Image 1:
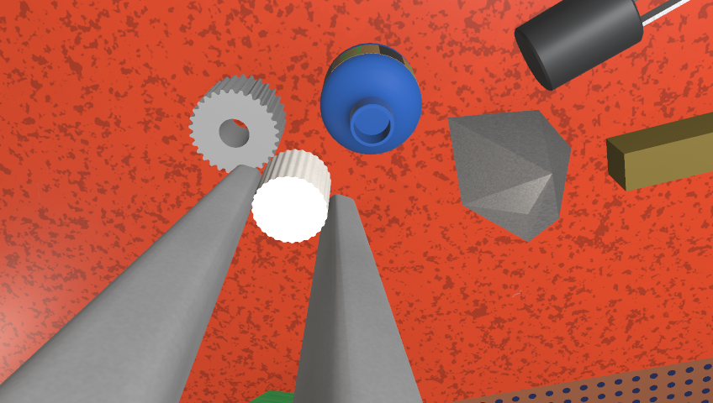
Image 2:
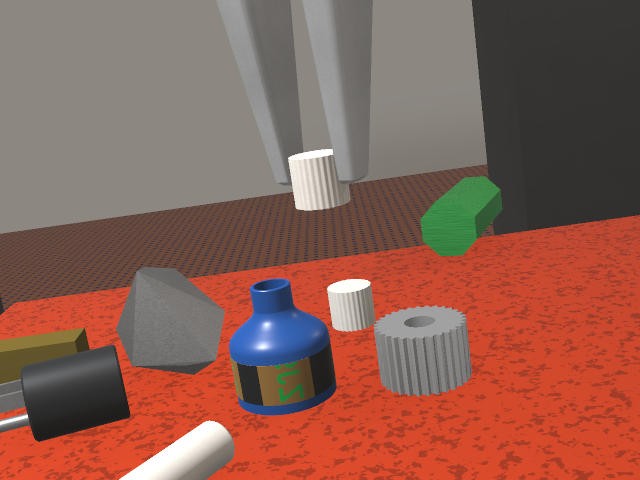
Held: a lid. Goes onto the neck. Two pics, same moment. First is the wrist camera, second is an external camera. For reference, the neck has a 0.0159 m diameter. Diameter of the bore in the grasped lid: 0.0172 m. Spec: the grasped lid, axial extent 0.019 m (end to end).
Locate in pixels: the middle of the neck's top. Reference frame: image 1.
(372, 126)
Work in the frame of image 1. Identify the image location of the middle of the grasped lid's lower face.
(297, 180)
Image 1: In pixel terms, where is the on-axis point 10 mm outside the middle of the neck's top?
(372, 136)
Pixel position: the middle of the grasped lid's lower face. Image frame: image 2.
(323, 203)
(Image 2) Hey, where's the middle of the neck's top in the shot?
(269, 284)
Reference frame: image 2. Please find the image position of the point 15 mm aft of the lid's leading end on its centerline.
(317, 164)
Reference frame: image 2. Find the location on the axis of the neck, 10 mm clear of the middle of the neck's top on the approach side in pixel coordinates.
(265, 259)
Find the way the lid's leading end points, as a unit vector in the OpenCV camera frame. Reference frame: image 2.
[0.14, 0.96, 0.23]
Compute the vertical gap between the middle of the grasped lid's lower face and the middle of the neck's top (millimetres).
28.3 mm
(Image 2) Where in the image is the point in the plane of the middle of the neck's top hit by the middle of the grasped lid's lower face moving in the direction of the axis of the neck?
(333, 274)
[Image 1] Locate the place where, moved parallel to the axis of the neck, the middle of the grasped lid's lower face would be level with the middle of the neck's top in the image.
(305, 146)
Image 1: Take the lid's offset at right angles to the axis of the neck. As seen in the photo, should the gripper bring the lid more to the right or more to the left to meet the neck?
It should bring it more to the right.
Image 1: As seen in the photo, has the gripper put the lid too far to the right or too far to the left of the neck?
It has put it too far to the left.
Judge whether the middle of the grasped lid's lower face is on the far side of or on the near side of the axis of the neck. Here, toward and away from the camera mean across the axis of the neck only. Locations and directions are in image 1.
far side
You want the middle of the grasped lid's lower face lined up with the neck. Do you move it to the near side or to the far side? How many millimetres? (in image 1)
near side, 10.4 mm
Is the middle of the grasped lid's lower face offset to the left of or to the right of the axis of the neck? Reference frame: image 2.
right
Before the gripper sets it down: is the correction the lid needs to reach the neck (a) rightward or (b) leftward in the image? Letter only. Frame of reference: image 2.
b
